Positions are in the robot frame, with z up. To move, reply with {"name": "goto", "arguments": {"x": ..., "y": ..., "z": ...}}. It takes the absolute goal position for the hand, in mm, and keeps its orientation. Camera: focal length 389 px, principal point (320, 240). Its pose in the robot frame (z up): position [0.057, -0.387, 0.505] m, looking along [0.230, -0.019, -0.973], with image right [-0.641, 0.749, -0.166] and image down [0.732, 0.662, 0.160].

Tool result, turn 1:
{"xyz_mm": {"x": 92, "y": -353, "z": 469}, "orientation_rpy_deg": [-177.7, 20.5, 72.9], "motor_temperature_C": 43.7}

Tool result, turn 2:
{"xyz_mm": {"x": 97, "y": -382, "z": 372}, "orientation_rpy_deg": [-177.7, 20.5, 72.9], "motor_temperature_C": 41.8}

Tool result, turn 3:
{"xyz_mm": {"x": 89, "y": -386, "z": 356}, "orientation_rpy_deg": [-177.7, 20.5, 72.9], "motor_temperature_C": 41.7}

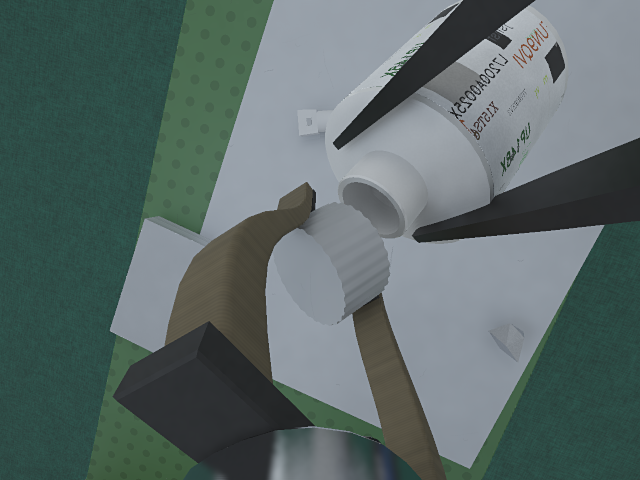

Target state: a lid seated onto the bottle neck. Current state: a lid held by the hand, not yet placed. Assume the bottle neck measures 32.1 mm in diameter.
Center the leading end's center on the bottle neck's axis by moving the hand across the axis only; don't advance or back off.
{"name": "goto", "arguments": {"x": 88, "y": -390, "z": 357}}

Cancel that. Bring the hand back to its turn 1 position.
{"name": "goto", "arguments": {"x": 92, "y": -353, "z": 469}}
